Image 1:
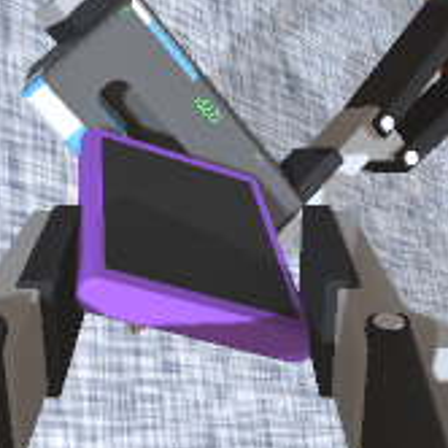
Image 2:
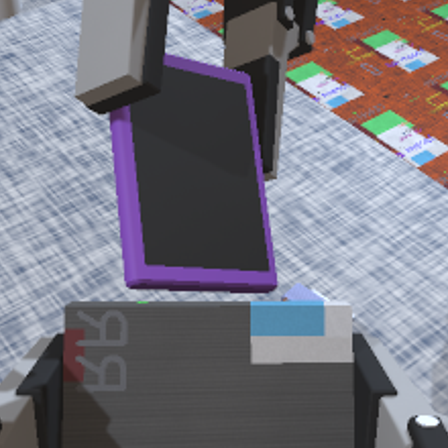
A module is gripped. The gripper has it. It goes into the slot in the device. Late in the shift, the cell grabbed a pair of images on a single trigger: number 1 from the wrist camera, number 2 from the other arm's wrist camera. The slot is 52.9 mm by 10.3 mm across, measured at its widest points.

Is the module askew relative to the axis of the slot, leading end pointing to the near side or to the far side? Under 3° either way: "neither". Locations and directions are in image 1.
near side

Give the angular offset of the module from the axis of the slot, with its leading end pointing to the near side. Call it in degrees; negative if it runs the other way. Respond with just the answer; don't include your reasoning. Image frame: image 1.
8

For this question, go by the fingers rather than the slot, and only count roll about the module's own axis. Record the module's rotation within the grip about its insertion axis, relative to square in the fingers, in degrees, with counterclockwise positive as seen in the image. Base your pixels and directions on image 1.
-22°

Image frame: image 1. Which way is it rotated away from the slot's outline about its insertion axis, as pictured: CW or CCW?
CCW

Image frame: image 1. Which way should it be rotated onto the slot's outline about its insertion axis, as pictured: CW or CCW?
CW

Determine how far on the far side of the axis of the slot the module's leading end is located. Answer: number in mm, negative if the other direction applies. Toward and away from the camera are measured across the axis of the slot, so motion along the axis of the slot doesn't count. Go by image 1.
0
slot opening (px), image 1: [168, 157]
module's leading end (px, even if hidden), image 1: [170, 164]
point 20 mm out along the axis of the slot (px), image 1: [173, 180]
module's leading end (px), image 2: [206, 288]
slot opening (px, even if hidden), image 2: [206, 310]
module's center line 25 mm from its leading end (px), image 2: [197, 209]
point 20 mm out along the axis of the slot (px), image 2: [206, 245]
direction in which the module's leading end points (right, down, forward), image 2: [0.12, 0.98, -0.16]
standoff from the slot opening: 7 mm
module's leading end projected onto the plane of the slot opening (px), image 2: [206, 310]
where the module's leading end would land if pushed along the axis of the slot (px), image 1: [168, 157]
